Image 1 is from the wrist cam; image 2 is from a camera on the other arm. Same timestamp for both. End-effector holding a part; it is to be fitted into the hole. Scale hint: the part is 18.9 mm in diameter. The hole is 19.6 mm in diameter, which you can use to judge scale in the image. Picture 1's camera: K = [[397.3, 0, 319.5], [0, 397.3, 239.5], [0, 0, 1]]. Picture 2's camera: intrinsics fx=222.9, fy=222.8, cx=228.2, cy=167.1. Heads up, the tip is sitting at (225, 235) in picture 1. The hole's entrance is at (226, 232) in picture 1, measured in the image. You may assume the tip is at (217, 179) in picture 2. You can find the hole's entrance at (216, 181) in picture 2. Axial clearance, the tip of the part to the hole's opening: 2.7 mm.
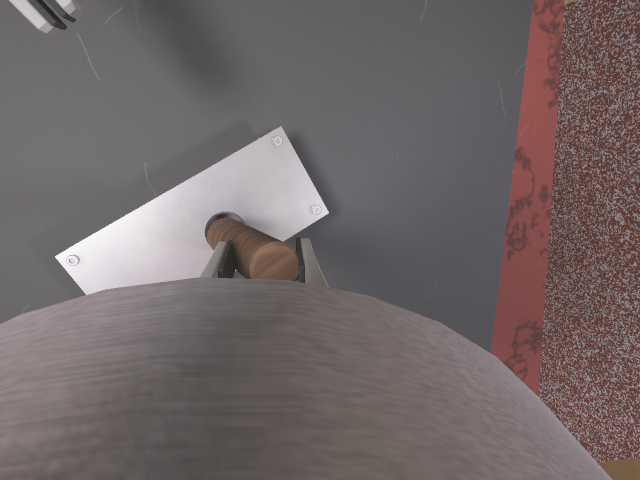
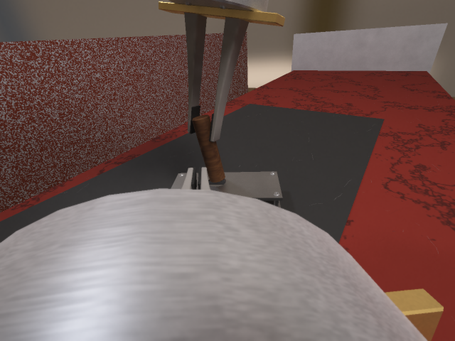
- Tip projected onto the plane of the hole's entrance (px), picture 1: (225, 234)

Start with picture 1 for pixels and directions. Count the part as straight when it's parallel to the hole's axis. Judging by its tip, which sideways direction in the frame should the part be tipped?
Right

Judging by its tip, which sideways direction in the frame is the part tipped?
Left
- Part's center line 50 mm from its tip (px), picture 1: (255, 254)
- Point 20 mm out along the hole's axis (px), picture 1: (228, 239)
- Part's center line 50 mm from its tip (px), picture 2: (206, 139)

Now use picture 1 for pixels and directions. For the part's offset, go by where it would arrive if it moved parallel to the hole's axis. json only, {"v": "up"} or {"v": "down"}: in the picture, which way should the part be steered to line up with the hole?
{"v": "up"}
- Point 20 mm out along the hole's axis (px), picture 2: (215, 166)
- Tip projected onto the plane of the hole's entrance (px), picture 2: (217, 180)
